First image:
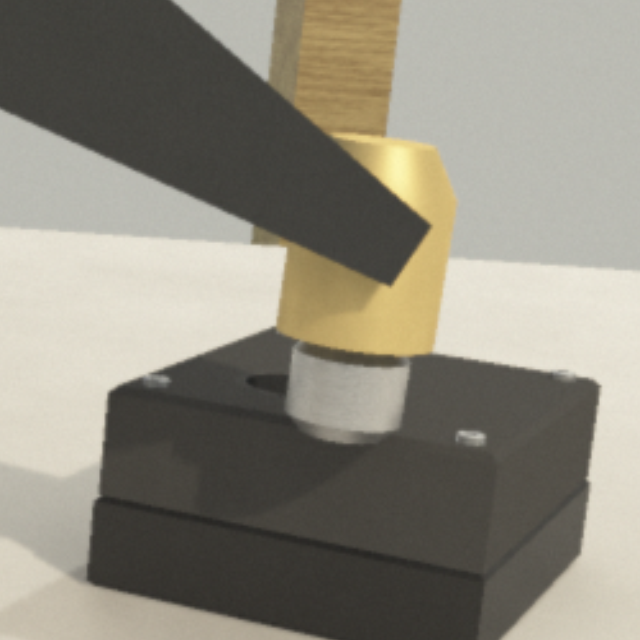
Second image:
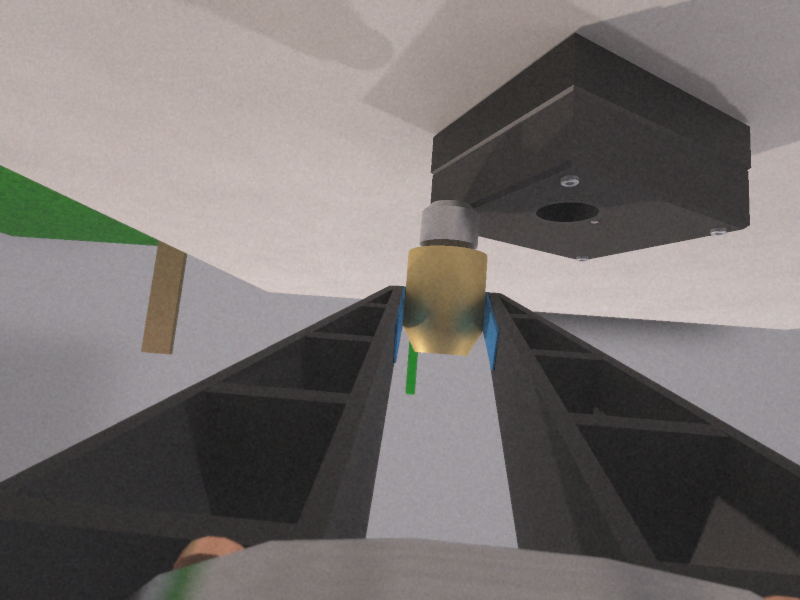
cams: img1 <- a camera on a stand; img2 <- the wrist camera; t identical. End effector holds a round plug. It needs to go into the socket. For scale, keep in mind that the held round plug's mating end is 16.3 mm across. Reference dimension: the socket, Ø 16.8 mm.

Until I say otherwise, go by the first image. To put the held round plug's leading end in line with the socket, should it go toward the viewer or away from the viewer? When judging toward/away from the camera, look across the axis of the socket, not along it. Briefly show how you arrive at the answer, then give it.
The first image: tip at (339,433), socket at (299,386)
The second image: tip at (451,206), socket at (566,212)
Let g be the gap along the axis, d the offset away from the first image's camera, and s the offset to the right in the first image
s ≈ 6.8 mm
In the first image it looks -6.1 mm out along the axis: 0.98 g + 0.2 d = -6.1
In the second image it looks -31.1 mm across the axis (right is positive): 0.88 d - 0.48 s = -31.1
Solving: g = 0.2 mm, d = -31.6 mm
Answer: Away

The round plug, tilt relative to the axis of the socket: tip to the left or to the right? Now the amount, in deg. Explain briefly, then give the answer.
Tip at (339,433)
30 mm back along its center line: (371,225)
If it were straight, that would be at (364,224)
The difference has a component of 7.3 px to the right
At about 7.33 px/mm, that's 7.3 / 7.33 = 1.0 mm
Its rear end leans asin(1.0 / 30) = 2° that way, so its tip points to the left
Answer: 2° left

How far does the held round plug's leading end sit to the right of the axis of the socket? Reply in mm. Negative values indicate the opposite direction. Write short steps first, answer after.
Tip at (339,433), socket at (299,386)
Gap along the axis ≈ 0.3 mm
Pushed straight in, it lands at (339,436)
Its miss has a component of 45.8 px to the right
Scale that way ≈ 6.78 px/mm
Offset = 45.8 / 6.78 = 6.8 mm
Answer: 6.8
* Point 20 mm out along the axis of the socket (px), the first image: (312,260)
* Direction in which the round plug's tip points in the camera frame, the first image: [-0.11, 0.97, 0.21]
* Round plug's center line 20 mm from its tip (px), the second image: (446,275)
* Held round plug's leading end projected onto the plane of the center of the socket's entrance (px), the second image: (451,205)
